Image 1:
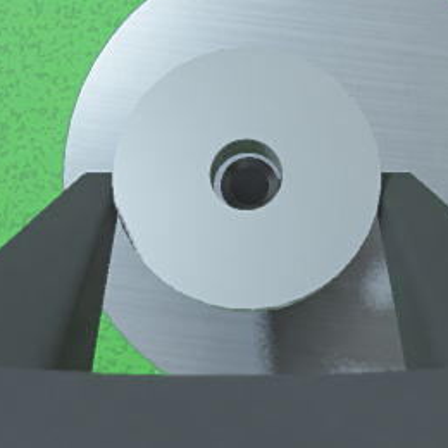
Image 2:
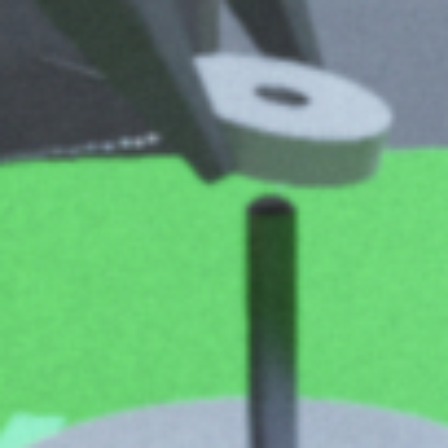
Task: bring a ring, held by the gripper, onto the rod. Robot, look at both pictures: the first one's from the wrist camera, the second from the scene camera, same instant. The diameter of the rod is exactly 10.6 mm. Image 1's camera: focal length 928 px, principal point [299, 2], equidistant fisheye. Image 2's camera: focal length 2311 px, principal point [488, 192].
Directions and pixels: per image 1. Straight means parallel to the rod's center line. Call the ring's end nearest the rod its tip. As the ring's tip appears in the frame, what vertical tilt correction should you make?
Tip tilted up

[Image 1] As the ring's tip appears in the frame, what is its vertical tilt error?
Tip tilted down

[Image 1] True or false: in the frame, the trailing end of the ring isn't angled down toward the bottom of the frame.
True
